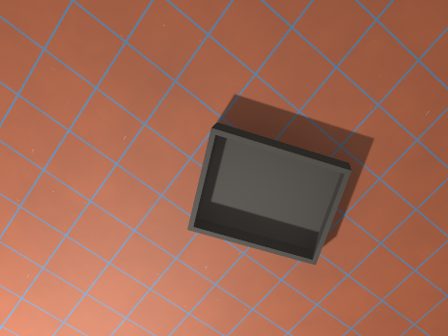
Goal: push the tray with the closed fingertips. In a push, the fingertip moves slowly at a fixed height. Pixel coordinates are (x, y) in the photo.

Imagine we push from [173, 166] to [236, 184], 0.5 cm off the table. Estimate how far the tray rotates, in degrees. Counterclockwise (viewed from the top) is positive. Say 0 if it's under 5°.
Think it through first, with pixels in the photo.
In the photo, it goes mostly right.
The center of mass is at [268, 194].
The push's line passes through the center of mass.
Pushing right, through the center of mass, slides it with almost no turn.
Answer: 0
